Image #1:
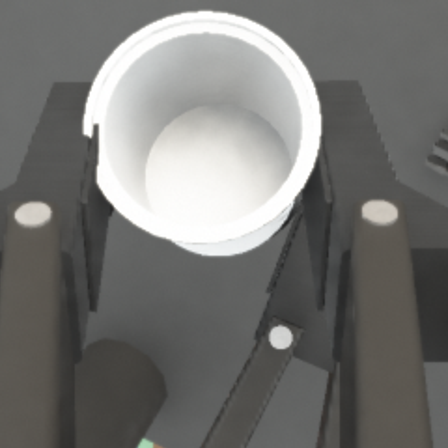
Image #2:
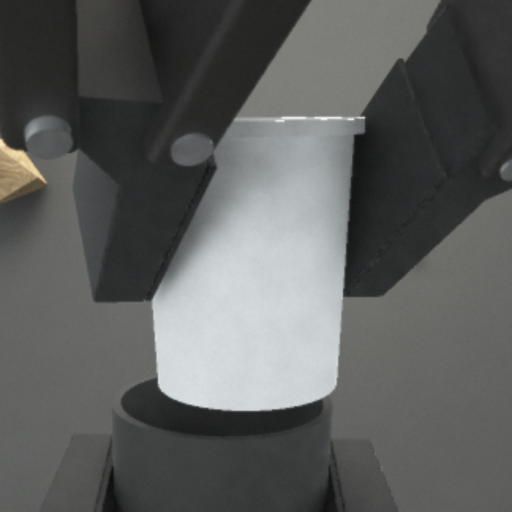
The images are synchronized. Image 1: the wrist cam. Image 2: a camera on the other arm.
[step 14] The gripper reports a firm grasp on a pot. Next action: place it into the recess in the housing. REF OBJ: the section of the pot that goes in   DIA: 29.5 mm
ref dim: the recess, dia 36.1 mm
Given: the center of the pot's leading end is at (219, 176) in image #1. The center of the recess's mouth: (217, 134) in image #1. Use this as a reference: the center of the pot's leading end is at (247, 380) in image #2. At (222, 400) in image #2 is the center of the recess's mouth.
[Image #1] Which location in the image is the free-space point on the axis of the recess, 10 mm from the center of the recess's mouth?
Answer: (216, 122)
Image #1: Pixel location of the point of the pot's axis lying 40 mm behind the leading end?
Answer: (201, 124)
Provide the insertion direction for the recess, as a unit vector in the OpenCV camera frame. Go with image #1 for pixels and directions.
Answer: [0.03, 0.30, 0.95]
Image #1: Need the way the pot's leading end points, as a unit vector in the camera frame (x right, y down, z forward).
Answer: [0.06, 0.30, 0.95]
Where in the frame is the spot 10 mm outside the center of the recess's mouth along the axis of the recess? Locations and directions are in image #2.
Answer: (223, 345)
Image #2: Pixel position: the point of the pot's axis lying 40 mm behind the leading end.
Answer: (246, 125)
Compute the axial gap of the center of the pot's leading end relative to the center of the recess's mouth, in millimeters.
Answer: 6.5 mm
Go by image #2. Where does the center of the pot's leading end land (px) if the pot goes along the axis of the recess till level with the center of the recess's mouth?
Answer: (246, 416)
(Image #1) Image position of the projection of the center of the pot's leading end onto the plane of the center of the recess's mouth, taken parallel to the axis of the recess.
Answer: (220, 182)
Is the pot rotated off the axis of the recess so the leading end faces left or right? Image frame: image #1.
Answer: right
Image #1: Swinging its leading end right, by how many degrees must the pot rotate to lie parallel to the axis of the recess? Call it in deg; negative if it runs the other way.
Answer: -1.8
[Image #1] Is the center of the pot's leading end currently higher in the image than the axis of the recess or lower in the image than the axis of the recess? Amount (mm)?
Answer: lower, 9.5 mm
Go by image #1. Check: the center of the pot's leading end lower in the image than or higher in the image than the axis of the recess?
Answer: lower
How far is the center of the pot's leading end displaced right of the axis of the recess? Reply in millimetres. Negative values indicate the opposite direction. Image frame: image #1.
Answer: 0.4
